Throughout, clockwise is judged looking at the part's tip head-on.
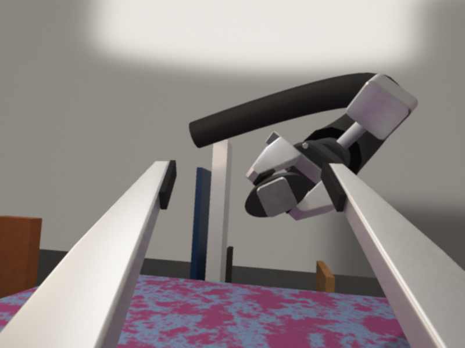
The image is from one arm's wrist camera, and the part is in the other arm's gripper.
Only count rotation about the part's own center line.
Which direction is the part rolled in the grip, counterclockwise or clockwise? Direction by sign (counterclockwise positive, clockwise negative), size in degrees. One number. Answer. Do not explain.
-25
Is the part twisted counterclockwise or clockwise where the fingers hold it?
clockwise
